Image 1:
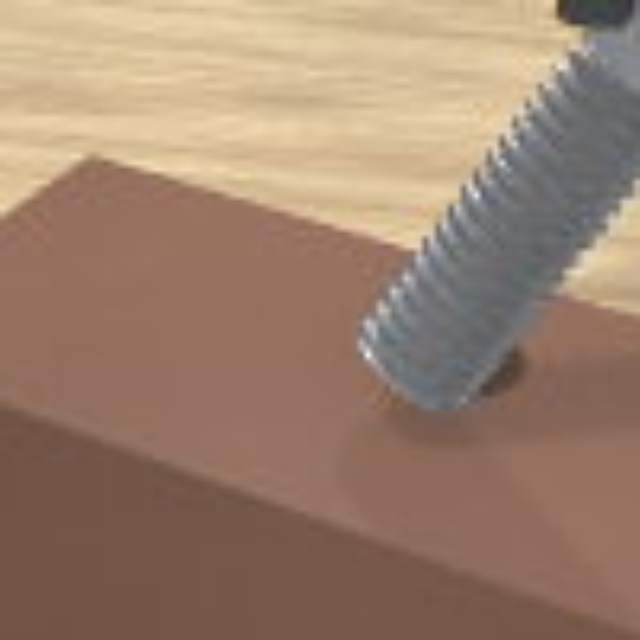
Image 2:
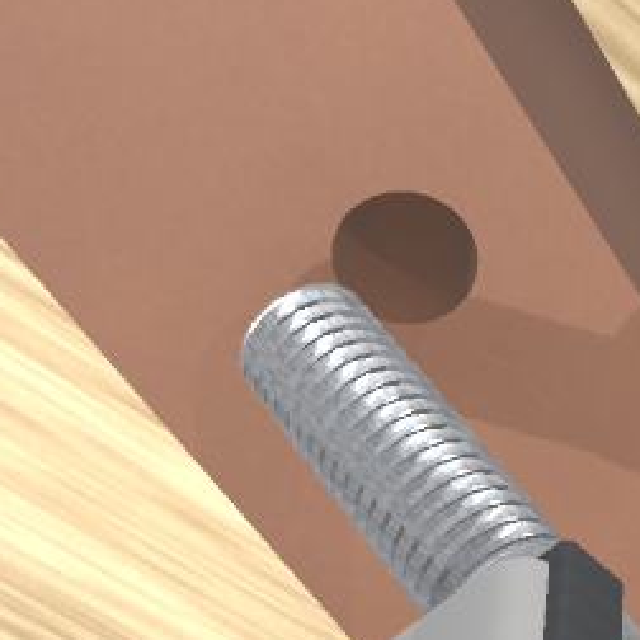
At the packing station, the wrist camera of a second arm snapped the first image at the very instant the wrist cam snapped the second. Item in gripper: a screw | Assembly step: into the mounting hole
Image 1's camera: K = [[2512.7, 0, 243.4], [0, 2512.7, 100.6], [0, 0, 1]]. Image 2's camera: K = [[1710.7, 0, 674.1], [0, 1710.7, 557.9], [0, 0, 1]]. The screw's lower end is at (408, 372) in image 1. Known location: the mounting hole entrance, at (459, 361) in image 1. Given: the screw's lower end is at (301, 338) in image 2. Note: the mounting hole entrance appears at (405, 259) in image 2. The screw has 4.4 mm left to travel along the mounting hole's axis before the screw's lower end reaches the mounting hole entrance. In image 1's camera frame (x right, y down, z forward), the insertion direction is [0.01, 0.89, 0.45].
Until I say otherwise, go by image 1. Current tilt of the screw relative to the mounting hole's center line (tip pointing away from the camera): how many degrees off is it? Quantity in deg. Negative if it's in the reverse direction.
-7
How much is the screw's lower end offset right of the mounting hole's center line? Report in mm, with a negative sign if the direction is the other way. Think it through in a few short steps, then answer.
Tip at (408, 372), mounting hole at (459, 361)
Gap along the axis ≈ 4.4 mm
Pushed straight in, it lands at (406, 414)
Its miss has a component of 51.2 px left
Scale that way ≈ 11.22 px/mm
Offset = 51.2 / 11.22 = 4.6 mm
So: -4.6
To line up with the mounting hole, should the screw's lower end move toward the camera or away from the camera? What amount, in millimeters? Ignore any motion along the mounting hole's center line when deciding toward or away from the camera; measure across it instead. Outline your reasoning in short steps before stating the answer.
Image 1: tip at (408, 372), mounting hole at (459, 361)
Image 2: tip at (301, 338), mounting hole at (405, 259)
Let g be the gap along the axis, d the offset away from image 1's camera, and s the offset to the right in image 1
s ≈ -4.6 mm
In image 1 it looks -1.2 mm out along the axis: 0.84 g + 0.54 d + 0.01 s = -1.2
In image 2 it looks 7.7 mm out along the axis: 0.44 g - 0.83 d + 0.36 s = 7.7
Solving: g = 4.4 mm, d = -9.0 mm
So: 9.0 mm away
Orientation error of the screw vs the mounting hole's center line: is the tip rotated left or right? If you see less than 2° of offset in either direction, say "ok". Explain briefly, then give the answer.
Tip at (408, 372)
30 mm back along its center line: (611, 106)
If it were straight, that would be at (416, 62)
The difference has a component of 198.7 px right
At about 12.2 px/mm, that's 198.7 / 12.2 = 16.3 mm
Its rear end leans asin(16.3 / 30) = 33° that way, so its tip points left
So: Left
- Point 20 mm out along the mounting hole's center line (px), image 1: (467, 167)
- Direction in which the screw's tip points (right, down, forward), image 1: [-0.54, 0.77, 0.33]
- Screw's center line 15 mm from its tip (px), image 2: (388, 446)
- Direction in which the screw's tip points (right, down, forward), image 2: [-0.57, -0.64, 0.52]
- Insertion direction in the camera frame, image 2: [-0.08, -0.58, 0.81]
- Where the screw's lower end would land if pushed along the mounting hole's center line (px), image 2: (306, 314)
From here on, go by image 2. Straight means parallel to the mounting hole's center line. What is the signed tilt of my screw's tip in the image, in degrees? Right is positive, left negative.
-33°
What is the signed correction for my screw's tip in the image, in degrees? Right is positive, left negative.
33°
